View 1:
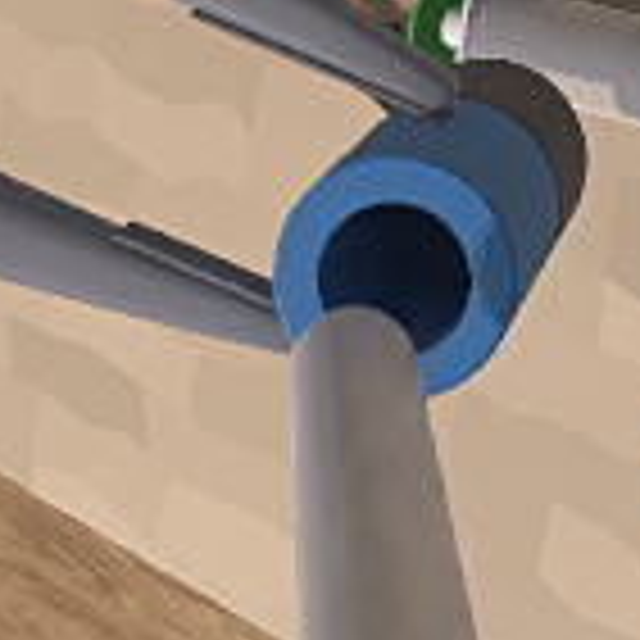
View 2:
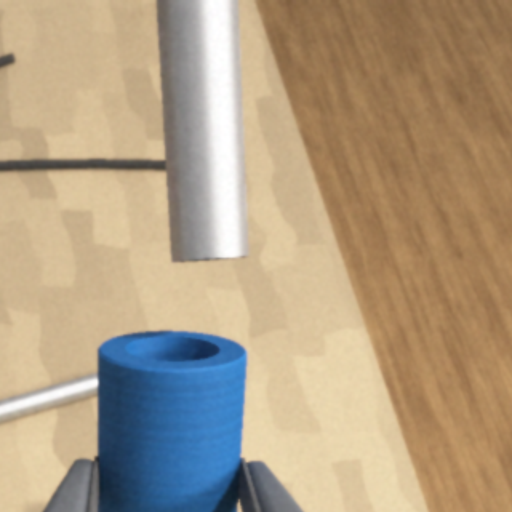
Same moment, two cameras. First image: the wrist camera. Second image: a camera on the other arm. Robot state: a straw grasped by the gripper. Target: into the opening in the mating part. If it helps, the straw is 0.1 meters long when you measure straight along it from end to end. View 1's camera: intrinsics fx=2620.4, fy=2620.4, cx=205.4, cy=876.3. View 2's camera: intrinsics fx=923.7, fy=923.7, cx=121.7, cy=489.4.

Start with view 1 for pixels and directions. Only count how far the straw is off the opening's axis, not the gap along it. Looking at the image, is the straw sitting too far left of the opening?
Yes
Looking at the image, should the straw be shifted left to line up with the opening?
No
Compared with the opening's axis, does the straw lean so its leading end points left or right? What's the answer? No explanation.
Left
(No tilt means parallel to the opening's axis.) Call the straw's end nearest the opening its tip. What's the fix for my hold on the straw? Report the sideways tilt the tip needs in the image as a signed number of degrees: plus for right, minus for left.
12°
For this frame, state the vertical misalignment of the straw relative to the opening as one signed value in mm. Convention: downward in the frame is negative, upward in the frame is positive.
-5 mm
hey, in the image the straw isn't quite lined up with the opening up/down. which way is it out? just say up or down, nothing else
down
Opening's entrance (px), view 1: (393, 281)
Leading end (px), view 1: (352, 370)
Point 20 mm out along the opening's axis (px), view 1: (350, 335)
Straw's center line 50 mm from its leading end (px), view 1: (376, 557)
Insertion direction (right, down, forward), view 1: [0.23, -0.42, 0.88]
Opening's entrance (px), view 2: (172, 348)
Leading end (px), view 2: (210, 259)
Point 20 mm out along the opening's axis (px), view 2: (176, 203)
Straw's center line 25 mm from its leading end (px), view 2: (200, 66)
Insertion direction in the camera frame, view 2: [-0.01, 0.92, 0.40]
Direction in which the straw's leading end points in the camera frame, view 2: [0.07, 0.97, 0.21]
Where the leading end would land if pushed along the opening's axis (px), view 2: (205, 347)
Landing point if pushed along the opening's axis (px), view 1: (379, 335)
